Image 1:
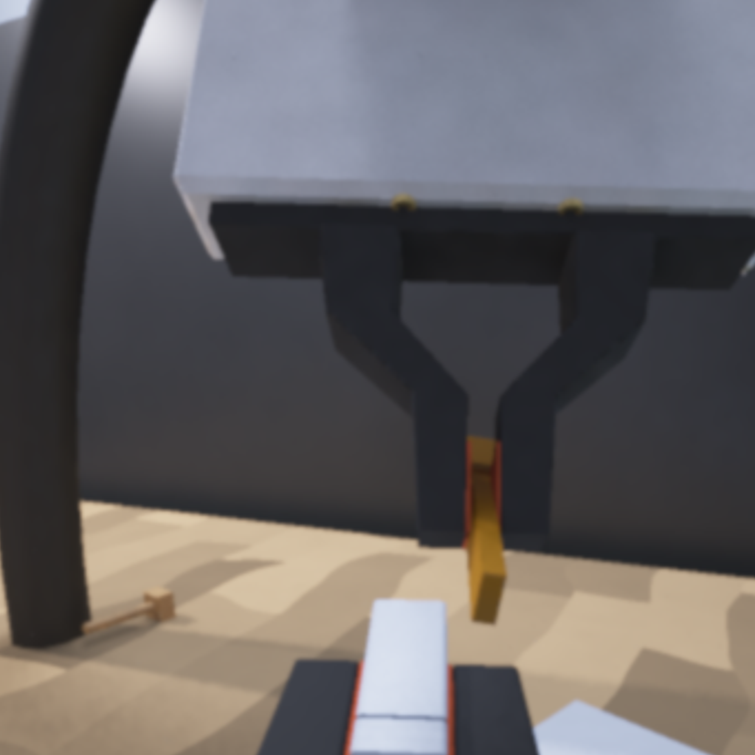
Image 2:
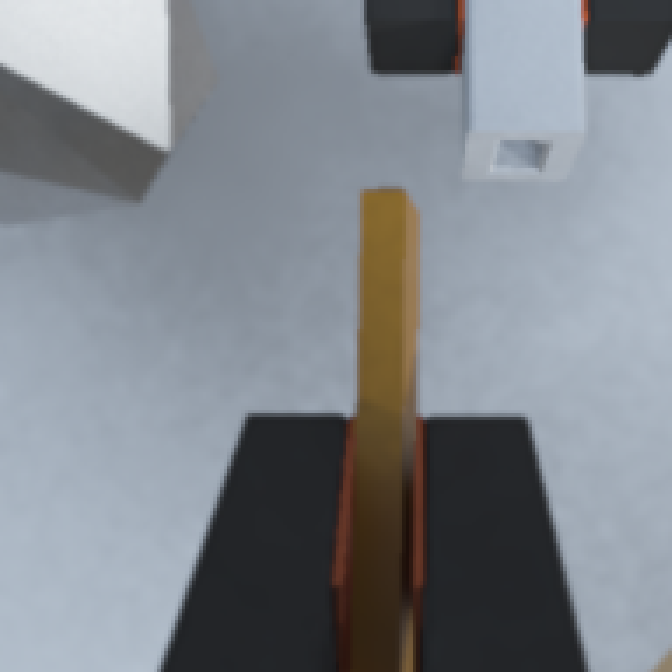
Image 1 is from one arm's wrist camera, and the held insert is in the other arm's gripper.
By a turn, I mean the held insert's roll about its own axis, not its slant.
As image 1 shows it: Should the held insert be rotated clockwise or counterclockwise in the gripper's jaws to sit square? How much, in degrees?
7° counterclockwise
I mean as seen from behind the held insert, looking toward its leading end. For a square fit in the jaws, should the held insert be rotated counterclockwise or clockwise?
clockwise
